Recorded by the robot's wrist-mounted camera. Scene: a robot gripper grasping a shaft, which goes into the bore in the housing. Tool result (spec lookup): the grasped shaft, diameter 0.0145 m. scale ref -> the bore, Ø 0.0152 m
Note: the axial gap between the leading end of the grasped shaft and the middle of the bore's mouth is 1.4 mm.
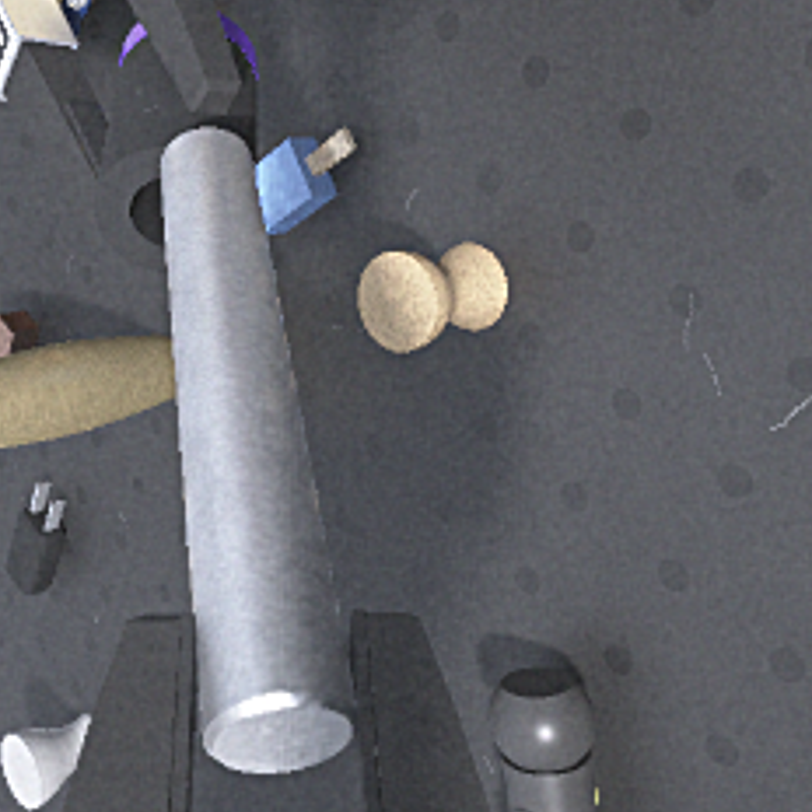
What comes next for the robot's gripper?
Swing the shaft's back end 6° left, pivoting on its tip. Move the shaft 4.2 mm left and 11.4 mm farther from the camera. Then guide it straight in.
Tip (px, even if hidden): (206,164)
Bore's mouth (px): (175,214)
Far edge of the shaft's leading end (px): (203,198)
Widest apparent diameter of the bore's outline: 93 px
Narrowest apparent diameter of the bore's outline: 72 px
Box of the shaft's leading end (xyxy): [165, 129, 247, 198]
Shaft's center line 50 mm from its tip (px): (237,398)
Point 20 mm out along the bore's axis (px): (168,296)
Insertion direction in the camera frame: [-0.01, -0.69, 0.73]
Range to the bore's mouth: 17.3 cm
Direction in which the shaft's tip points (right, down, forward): [-0.12, -0.67, 0.73]
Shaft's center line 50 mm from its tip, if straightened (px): (191,406)
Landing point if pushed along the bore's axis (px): (206,159)
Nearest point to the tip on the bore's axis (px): (175,219)
